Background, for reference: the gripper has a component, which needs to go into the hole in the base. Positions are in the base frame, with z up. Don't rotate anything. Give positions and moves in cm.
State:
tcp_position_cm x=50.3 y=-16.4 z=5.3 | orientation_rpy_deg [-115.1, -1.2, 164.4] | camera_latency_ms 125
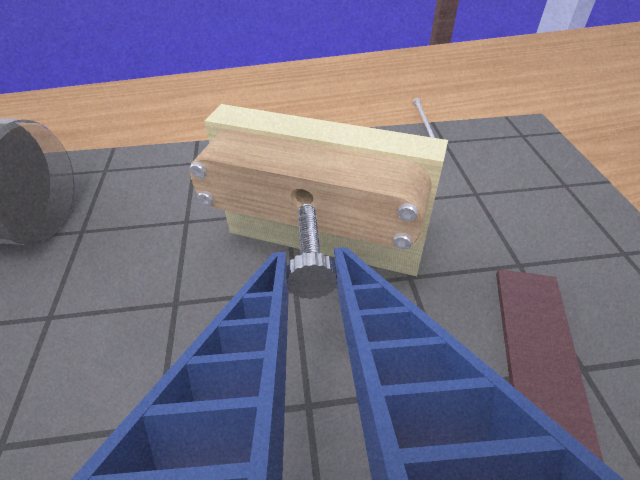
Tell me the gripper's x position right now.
50.3 cm

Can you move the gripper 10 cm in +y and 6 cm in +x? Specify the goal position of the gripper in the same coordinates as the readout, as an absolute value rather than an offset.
x=56.3 y=-6.4 z=5.3
